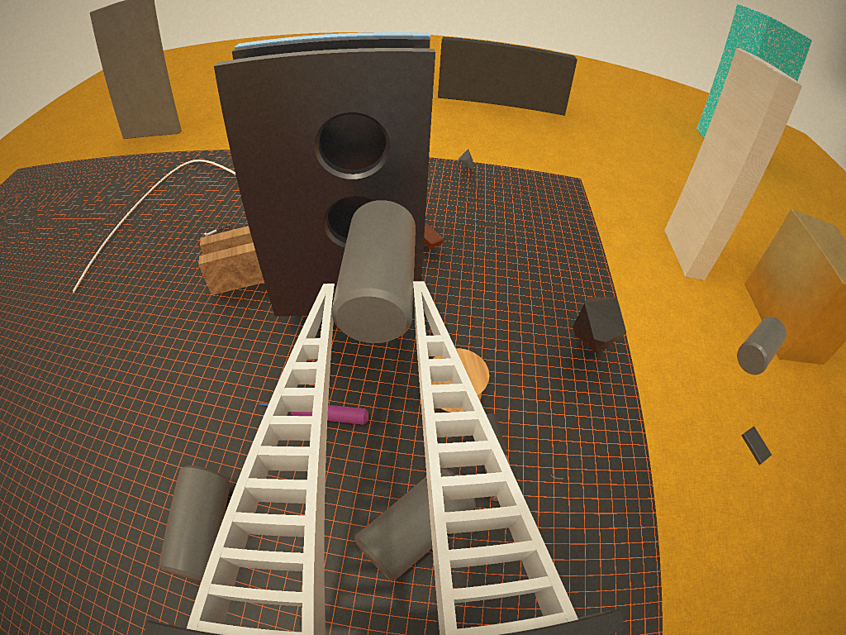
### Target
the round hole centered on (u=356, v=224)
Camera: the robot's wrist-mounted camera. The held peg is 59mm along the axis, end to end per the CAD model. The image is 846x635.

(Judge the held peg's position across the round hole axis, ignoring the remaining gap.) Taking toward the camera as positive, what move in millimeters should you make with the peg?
-14.7 mm
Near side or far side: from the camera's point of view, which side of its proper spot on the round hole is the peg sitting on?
Near side
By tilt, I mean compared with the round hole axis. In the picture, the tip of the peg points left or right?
right
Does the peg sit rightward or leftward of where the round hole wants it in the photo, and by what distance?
Rightward, 13.2 mm
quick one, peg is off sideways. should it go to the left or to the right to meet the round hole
to the left
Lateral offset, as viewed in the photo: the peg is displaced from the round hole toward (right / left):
Right
